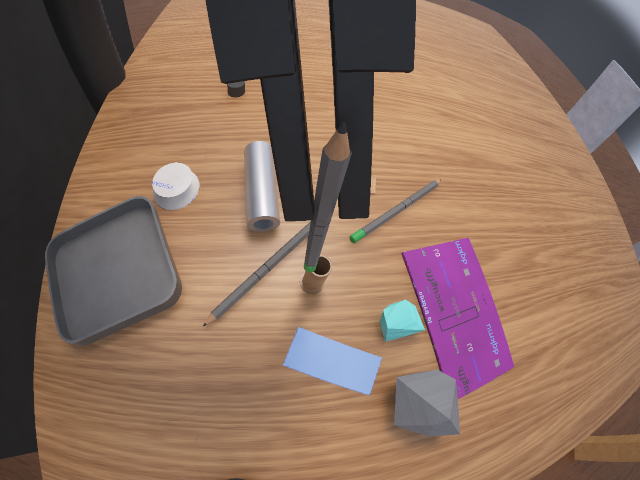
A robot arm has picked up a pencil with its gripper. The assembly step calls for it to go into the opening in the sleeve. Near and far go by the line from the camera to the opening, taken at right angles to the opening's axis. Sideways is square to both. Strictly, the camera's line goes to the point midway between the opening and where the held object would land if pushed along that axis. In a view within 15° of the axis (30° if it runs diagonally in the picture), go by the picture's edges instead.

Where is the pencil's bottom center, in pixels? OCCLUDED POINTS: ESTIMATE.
(309, 267)
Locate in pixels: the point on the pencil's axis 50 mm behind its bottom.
(315, 244)
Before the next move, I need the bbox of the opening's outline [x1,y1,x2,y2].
[310, 256, 330, 275]
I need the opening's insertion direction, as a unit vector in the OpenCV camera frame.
[-0.16, 0.42, 0.89]
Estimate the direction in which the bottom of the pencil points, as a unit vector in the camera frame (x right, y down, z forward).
[-0.09, 0.34, 0.94]
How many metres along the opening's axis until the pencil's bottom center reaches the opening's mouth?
0.0092 m
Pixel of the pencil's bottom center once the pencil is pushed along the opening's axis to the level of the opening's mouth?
(308, 271)
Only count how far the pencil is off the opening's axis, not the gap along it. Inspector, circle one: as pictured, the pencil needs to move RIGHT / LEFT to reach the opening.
Right
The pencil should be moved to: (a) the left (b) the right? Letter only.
b
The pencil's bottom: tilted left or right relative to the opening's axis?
Right
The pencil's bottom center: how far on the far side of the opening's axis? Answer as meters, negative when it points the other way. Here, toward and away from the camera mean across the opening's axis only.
-0.0083
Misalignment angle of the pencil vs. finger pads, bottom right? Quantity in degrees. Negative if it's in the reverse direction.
-9
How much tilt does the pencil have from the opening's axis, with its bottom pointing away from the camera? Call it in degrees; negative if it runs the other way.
+7
